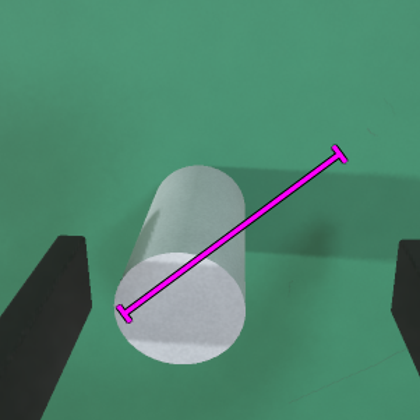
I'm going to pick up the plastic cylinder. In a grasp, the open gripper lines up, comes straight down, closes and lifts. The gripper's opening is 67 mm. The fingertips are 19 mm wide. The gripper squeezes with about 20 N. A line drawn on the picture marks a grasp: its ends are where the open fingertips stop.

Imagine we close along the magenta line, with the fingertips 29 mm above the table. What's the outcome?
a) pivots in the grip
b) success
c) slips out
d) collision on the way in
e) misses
b
